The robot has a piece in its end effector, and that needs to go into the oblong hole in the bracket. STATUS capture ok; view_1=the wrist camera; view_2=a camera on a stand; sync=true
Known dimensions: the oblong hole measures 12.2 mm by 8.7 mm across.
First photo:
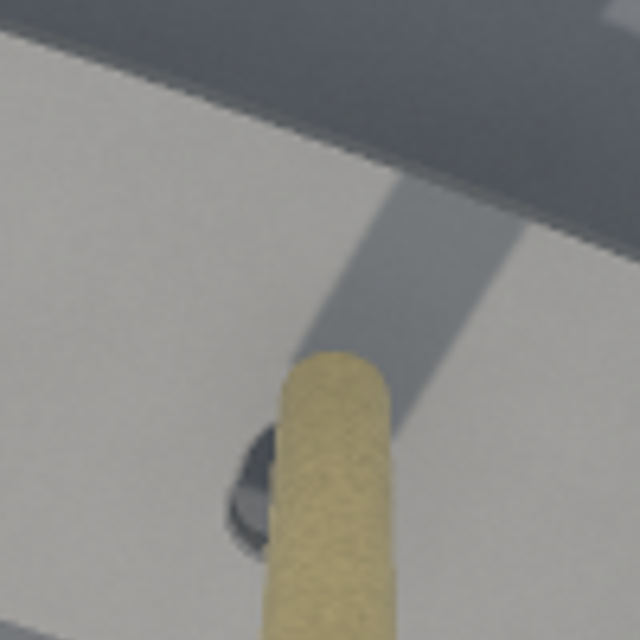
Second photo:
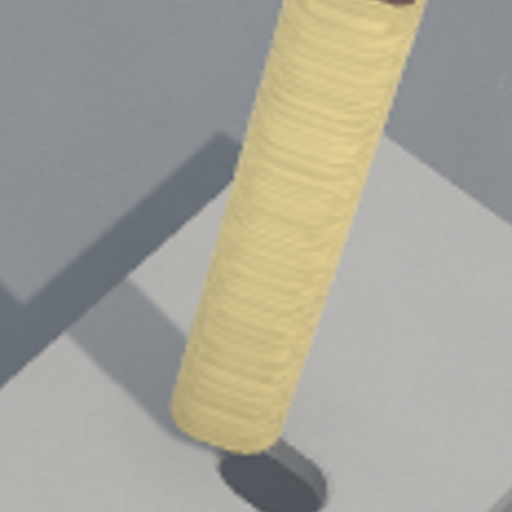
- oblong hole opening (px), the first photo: (293, 491)
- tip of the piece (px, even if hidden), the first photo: (334, 422)
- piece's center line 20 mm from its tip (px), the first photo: (331, 530)
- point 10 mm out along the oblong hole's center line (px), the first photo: (290, 545)
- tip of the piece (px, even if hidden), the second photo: (225, 416)
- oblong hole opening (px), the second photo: (273, 473)
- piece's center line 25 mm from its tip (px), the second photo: (271, 269)
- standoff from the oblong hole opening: 2.1 mm
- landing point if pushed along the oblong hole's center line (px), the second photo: (222, 428)
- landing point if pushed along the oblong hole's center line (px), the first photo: (334, 412)
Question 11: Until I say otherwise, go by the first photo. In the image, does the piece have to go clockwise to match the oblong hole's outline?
Yes.
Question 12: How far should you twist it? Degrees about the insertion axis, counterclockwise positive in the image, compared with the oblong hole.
-20.9
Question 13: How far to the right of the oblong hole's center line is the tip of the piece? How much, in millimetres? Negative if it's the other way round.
2.9
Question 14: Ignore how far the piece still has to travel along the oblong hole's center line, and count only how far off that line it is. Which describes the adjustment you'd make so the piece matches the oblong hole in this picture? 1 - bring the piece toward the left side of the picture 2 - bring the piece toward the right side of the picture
1
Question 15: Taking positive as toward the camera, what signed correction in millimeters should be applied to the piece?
-6.8 mm
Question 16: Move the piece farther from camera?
Yes
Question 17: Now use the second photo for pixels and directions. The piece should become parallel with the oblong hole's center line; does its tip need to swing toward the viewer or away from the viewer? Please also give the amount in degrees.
0.0 degrees
